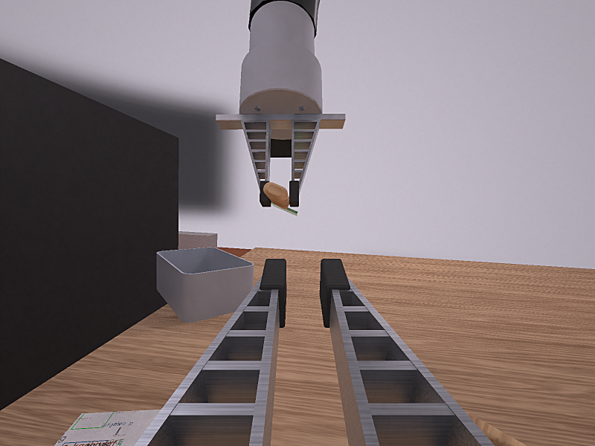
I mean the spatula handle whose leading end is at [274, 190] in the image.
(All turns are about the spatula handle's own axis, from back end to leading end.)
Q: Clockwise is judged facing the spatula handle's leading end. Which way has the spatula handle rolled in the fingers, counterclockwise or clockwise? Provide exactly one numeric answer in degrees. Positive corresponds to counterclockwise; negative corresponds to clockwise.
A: -23

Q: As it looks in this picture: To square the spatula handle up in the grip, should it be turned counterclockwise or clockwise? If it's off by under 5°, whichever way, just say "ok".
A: Counterclockwise

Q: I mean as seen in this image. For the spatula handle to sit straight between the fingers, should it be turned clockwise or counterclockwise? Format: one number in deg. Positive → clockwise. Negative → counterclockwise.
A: -23

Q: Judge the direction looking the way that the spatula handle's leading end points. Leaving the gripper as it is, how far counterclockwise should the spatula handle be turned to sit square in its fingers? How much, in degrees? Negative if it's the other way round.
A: -23
